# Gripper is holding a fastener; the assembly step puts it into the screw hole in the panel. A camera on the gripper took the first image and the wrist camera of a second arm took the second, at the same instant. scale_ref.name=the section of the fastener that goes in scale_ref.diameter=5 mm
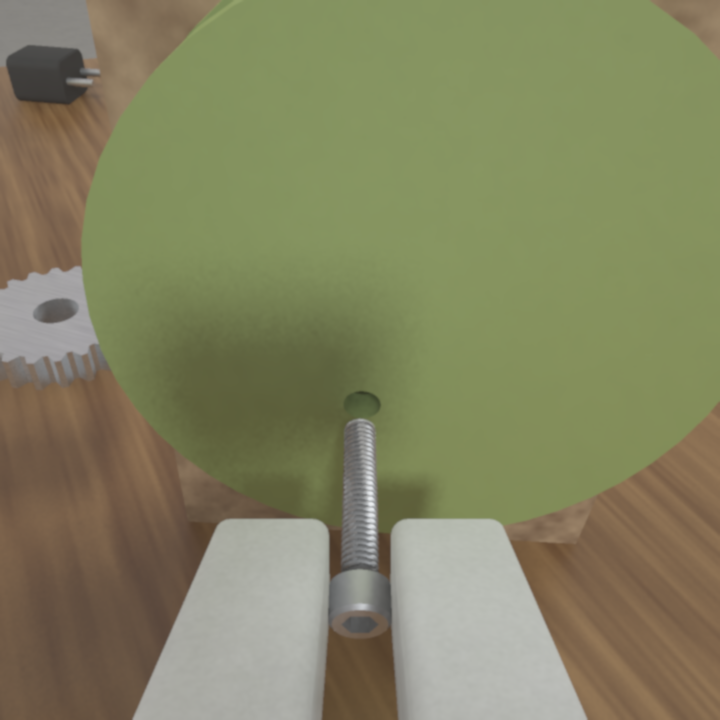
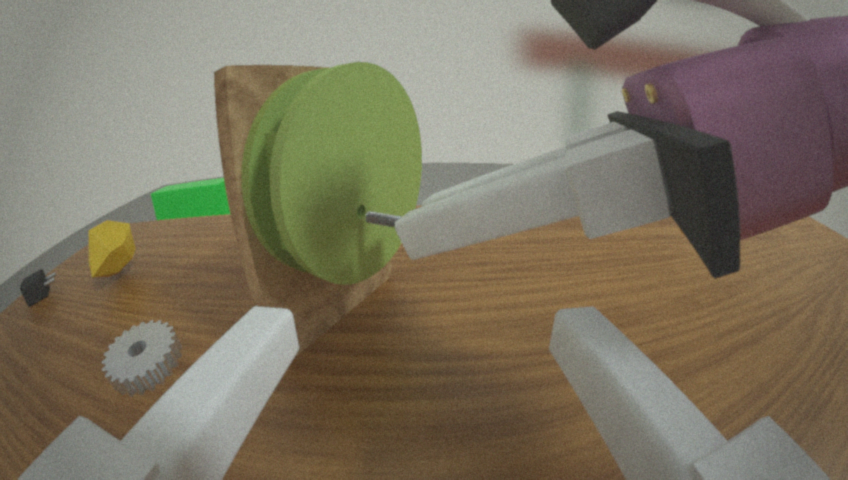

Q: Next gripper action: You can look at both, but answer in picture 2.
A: Move the fastener 1.7 mm toward the top of the picture and 0.6 mm nearer to the camera. Then push it straight in.

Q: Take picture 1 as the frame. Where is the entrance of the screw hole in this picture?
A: (362, 404)

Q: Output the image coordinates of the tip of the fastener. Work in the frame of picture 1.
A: (360, 428)

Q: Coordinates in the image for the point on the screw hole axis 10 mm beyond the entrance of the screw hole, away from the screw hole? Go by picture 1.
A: (359, 451)

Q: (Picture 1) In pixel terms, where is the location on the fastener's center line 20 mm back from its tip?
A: (360, 537)

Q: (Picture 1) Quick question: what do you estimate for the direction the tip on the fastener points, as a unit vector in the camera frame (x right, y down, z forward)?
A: [0.00, -0.64, 0.77]

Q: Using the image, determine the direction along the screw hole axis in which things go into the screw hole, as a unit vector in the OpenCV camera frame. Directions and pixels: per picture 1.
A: [0.03, -0.64, 0.77]

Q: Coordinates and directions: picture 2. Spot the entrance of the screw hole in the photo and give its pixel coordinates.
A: (361, 211)

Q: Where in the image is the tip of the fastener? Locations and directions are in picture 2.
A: (368, 217)

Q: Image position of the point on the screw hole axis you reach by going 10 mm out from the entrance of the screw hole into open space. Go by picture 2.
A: (380, 215)

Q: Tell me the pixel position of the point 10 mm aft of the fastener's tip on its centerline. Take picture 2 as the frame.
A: (388, 220)

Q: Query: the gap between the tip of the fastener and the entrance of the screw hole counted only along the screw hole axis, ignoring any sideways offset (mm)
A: 3.6 mm

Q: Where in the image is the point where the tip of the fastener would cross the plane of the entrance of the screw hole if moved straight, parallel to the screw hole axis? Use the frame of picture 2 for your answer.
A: (361, 215)

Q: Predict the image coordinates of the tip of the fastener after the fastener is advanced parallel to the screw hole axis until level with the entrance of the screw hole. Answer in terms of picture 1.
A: (360, 412)

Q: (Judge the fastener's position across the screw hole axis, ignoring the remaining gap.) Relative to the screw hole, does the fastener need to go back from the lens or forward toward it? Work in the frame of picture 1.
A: Forward toward the lens, 1.8 mm.

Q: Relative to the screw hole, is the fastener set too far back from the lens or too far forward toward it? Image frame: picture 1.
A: Too far back from the lens, 1.8 mm.

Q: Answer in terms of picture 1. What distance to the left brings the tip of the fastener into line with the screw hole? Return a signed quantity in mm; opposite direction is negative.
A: -0.2
